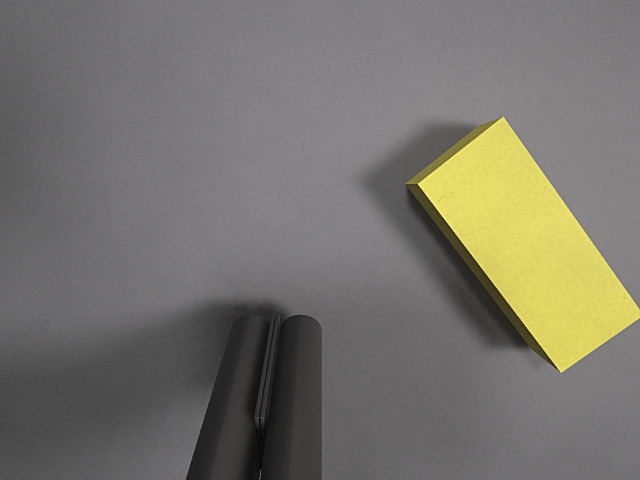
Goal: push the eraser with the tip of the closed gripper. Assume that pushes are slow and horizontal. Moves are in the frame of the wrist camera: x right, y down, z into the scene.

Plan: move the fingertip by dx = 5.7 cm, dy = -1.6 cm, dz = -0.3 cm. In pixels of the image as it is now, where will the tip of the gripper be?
[527, 278]

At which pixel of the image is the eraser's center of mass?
[519, 246]

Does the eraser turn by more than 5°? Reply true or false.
true

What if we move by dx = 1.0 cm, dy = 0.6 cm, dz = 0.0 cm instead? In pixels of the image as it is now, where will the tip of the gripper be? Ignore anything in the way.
[322, 369]

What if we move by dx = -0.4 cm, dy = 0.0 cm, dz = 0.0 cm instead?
[260, 344]
